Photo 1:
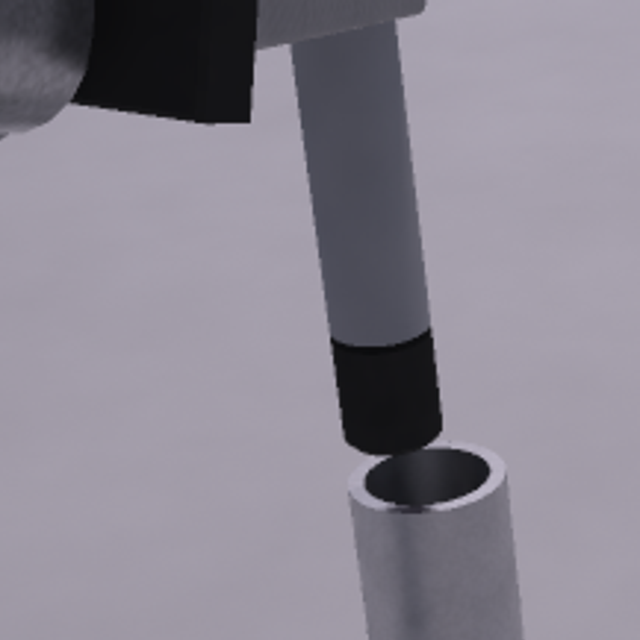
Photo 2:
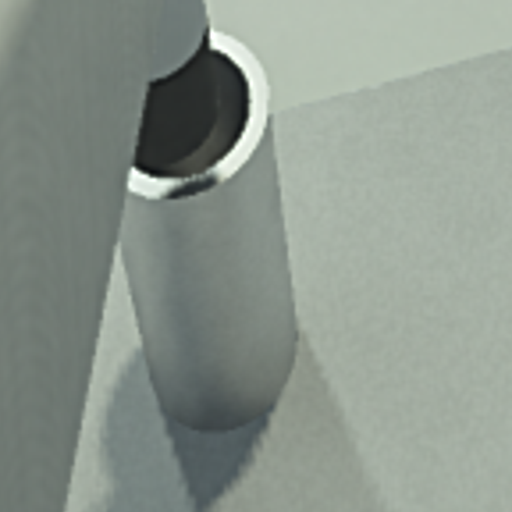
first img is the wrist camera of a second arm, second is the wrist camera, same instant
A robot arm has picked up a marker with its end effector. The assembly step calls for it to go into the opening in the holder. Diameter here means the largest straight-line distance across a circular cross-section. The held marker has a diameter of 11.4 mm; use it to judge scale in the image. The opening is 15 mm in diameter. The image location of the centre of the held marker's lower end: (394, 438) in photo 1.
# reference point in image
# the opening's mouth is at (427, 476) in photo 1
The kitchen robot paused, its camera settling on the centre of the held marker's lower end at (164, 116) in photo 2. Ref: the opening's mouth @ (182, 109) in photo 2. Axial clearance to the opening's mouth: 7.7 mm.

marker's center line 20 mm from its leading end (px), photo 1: (374, 281)
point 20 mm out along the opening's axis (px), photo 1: (408, 324)
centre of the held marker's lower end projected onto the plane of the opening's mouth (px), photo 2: (172, 160)
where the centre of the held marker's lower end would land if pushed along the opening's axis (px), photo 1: (401, 496)
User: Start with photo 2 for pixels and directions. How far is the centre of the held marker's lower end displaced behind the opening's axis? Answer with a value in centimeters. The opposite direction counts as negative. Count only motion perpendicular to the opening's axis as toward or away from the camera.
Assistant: -0.52
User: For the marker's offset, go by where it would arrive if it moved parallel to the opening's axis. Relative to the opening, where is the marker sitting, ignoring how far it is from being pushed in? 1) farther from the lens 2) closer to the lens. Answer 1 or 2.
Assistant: 2
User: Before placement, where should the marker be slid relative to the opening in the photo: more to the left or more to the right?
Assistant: It should be slid more to the right.
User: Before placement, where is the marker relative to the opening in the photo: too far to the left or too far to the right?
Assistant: It's too far to the left.
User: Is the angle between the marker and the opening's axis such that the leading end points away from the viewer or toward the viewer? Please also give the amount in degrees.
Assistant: 0.0°
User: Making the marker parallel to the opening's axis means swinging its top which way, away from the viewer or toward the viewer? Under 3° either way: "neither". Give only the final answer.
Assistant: neither
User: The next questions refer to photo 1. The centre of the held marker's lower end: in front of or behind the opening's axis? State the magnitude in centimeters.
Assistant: 0.44 cm in front
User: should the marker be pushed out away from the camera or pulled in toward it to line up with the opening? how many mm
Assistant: pushed out away from the camera, 4.4 mm
